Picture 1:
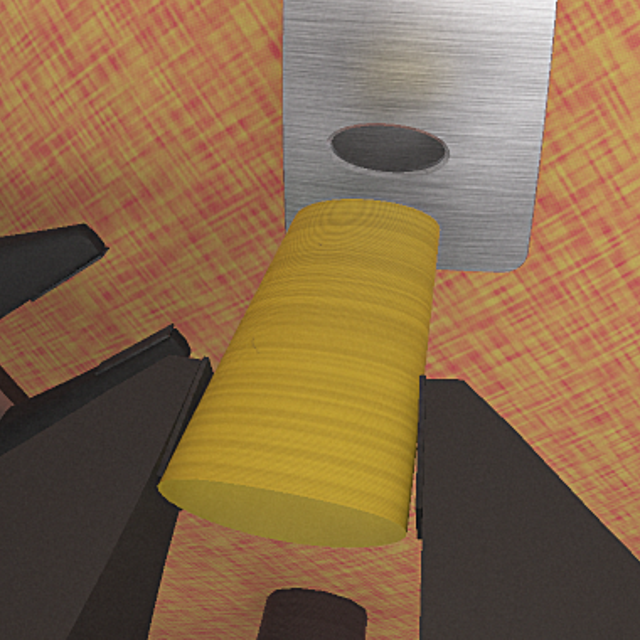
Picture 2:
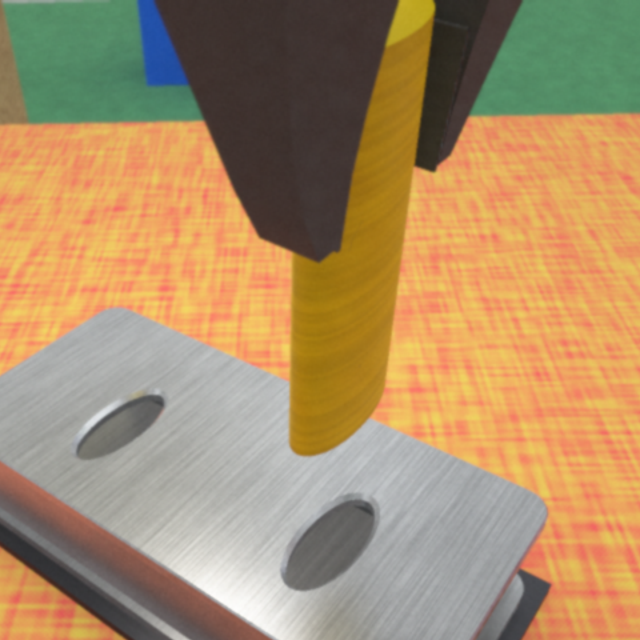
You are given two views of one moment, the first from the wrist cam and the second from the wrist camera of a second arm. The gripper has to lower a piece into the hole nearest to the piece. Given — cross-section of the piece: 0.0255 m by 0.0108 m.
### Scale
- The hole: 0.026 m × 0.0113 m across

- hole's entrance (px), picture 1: (387, 151)
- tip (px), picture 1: (365, 225)
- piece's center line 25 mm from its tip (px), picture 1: (337, 316)
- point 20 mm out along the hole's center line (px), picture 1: (376, 191)
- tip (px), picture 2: (338, 407)
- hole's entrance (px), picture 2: (331, 538)
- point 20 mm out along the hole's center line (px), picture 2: (336, 465)
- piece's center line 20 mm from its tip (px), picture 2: (346, 307)
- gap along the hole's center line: 33.8 mm
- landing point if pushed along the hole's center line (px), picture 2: (331, 539)
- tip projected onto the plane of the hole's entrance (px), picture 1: (385, 151)
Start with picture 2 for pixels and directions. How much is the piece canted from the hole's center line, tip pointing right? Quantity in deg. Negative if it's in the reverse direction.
-1
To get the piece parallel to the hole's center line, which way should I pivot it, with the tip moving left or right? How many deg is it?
1 degree right
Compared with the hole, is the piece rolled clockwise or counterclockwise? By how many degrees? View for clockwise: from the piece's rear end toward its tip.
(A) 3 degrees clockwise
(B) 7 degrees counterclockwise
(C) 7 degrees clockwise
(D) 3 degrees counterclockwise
D
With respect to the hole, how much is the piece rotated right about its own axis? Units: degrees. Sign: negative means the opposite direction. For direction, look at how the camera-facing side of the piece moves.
+3
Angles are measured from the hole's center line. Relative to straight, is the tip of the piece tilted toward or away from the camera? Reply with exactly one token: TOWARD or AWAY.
AWAY
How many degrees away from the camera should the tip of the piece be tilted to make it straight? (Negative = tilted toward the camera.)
-3°
